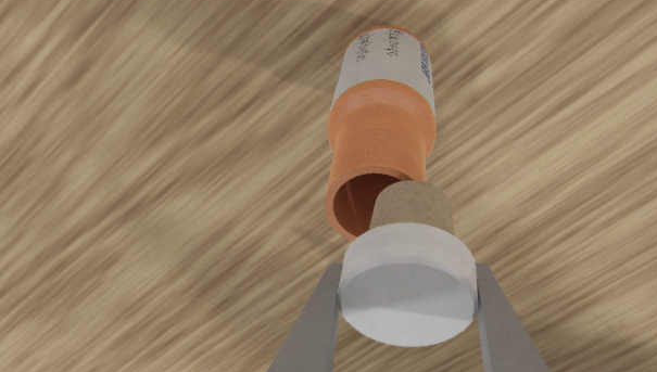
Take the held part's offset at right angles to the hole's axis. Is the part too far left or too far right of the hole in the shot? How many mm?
Right, 10.7 mm
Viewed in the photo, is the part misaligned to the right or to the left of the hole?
Right
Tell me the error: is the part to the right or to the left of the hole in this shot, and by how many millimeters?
To the right, 10.7 millimeters
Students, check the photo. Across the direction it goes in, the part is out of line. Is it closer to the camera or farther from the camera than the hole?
Closer
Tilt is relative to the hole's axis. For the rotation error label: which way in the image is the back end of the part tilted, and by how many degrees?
Left, 3°
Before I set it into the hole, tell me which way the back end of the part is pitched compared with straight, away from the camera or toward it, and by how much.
Away from the camera by 5°
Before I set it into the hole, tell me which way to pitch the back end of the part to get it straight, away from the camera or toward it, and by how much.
Toward the camera by 5°
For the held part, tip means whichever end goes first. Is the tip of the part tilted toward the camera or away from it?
toward
